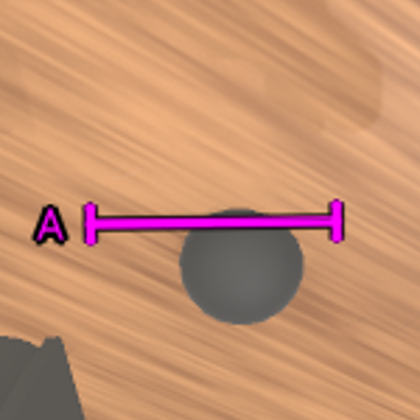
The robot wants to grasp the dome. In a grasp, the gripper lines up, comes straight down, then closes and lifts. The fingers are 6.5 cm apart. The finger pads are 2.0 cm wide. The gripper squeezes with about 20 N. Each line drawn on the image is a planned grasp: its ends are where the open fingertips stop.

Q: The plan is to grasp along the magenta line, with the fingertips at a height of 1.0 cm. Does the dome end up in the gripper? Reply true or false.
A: false
